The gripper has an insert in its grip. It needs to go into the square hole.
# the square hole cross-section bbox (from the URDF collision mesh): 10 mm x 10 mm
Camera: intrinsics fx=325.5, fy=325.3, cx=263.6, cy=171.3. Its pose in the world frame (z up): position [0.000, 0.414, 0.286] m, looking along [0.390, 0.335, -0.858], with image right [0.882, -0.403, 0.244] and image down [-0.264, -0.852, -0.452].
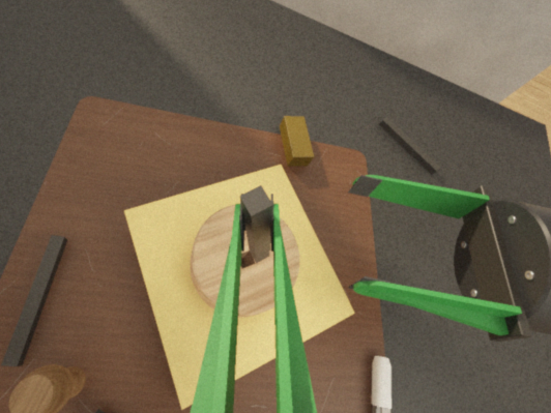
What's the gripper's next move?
Swing the insert's top 14° right, pivoting on its lower end. Roll it 5° clockwise, as seen from its top. Shift the insert 2.8 mm left and 2.2 mm up in the image. Then push it straight in.
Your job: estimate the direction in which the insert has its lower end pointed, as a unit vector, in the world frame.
[0.23, -0.09, -0.97]
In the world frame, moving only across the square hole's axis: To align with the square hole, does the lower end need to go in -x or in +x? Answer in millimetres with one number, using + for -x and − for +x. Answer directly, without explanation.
+1.6
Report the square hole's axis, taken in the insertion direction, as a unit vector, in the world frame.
[0.00, 0.00, -1.00]
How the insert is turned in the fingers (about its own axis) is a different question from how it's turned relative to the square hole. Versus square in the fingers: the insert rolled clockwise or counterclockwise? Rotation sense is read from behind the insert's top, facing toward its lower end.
Counterclockwise
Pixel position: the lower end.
[259, 253]
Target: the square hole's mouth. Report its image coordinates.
[245, 259]
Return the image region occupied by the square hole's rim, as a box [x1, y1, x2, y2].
[236, 250, 255, 269]
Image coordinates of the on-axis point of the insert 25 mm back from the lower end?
[258, 242]
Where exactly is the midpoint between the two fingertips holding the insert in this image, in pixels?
[257, 210]
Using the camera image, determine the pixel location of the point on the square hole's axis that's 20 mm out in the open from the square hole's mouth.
[252, 252]
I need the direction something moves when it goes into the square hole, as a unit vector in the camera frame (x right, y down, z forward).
[-0.24, 0.45, 0.86]
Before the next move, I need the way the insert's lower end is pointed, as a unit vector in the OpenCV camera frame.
[0.00, 0.45, 0.89]
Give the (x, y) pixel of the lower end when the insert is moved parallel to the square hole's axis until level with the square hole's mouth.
[249, 262]
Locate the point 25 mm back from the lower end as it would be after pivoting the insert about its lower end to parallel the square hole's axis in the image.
[269, 242]
